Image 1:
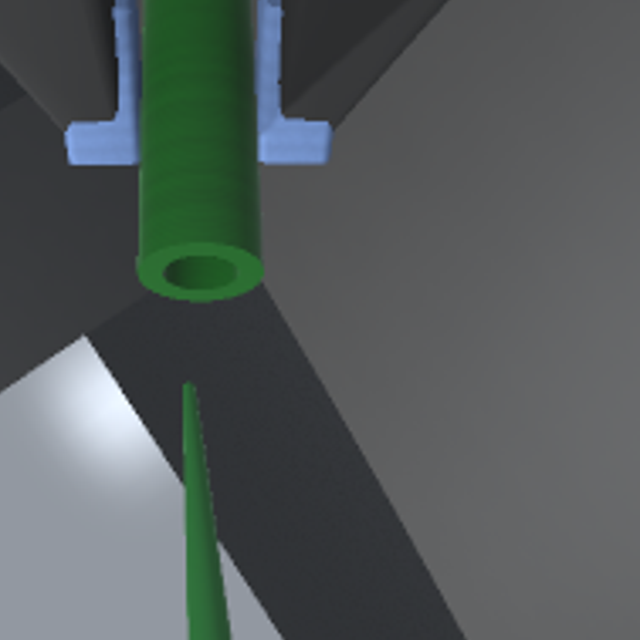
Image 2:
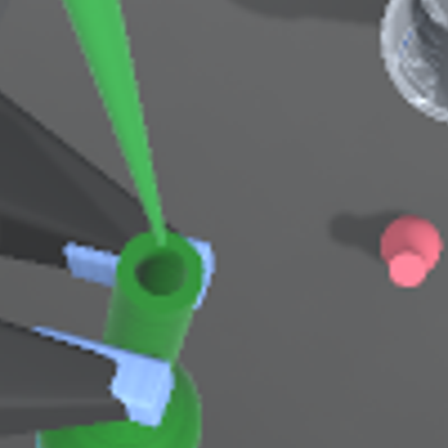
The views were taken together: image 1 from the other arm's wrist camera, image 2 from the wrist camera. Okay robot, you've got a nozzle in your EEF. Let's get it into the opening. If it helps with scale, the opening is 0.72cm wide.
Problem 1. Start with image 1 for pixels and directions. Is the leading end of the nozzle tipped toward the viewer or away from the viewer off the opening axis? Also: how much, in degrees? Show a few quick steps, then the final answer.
If it were straight, the nozzle would be seen about 68° from end-on
It's seen about 52° from end-on
Its rear end leans 68 - 52 = 16° toward the viewer, so its leading end points away from the viewer
Answer: 16° away
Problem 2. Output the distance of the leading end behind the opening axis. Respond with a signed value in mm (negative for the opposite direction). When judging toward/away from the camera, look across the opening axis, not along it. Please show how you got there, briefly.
Image 1: leading end at [188, 386], opening at [200, 273]
Image 2: leading end at [162, 241], opening at [161, 271]
Let g be the gap along the axis, d the offset away from image 1's camera, and s the offset to the right in image 1
s ≈ -1.2 mm
In image 1 it looks 10.3 mm out along the axis: 0.88 g + 0.47 d = 10.3
In image 2 it looks -0.8 mm across the axis (right is positive): 1.0 d + 0.08 s = -0.8
Solving: g = 12.1 mm, d = -0.7 mm
Answer: -0.7
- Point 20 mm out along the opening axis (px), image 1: [202, 473]
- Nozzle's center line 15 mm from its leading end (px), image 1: [200, 529]
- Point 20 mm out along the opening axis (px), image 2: [177, 209]
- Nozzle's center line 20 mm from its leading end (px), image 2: [136, 150]
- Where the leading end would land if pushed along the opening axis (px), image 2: [153, 276]
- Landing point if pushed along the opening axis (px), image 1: [188, 269]
